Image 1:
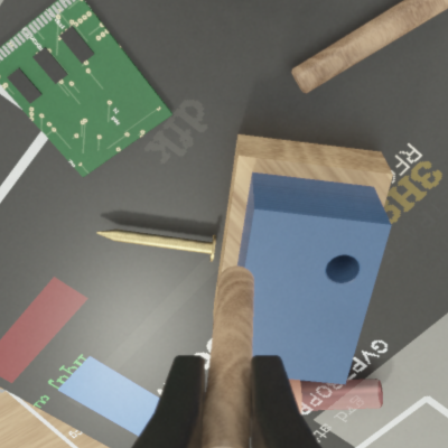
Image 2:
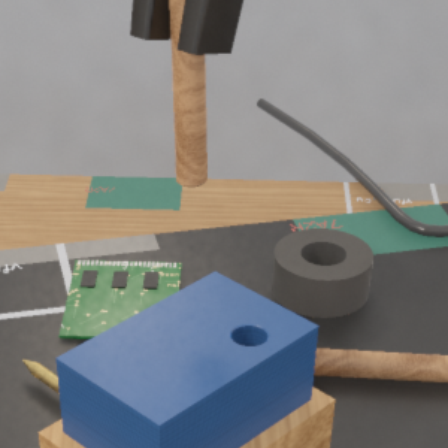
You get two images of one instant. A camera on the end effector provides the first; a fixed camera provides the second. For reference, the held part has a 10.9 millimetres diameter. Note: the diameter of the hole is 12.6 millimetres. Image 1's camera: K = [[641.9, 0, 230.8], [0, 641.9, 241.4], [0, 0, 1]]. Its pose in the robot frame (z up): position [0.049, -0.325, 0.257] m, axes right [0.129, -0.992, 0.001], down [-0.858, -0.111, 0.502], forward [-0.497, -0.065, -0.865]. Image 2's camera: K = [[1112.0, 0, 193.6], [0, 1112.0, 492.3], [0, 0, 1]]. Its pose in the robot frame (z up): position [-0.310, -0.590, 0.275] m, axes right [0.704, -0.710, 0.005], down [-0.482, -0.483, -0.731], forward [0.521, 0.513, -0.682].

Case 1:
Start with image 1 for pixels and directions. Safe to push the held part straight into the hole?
Not yet. Tilt the held part's tail end 3° right, pivoting on its tip. Move the held part 35.8 mm right and 26.4 mm away from the camera. Then slide it straight in.
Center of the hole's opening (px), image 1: [343, 269]
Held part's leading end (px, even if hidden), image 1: [236, 279]
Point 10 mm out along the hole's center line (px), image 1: [347, 284]
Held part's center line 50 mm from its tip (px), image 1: [228, 391]
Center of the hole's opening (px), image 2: [249, 335]
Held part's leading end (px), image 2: [191, 181]
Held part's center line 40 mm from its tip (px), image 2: [188, 64]
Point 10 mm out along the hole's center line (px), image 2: [250, 310]
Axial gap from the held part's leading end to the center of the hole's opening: 36.1 mm
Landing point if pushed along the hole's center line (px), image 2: [191, 272]
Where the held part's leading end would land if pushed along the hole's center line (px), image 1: [235, 223]
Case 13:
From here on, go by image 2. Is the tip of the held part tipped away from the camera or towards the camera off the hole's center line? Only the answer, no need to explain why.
Towards
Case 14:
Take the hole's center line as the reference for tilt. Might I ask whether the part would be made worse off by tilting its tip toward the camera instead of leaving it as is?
Yes
